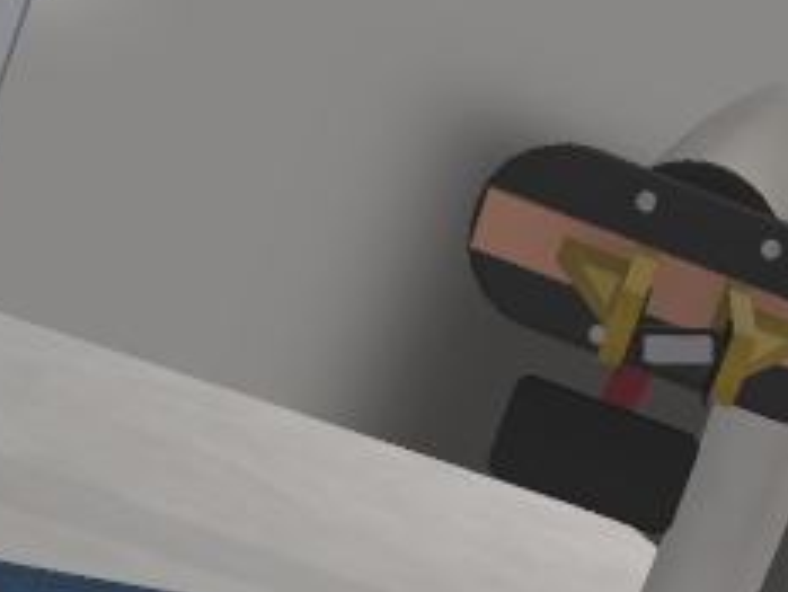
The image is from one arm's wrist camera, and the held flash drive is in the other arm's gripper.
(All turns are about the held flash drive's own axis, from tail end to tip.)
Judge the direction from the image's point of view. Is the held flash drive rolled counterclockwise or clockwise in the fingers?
counterclockwise
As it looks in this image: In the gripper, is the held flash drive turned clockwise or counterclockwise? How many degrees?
counterclockwise, 20°
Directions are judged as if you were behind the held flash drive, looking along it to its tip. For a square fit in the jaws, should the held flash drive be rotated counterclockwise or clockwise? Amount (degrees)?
counterclockwise, 20°
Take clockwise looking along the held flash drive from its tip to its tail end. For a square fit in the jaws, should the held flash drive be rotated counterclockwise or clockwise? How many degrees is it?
clockwise, 20°
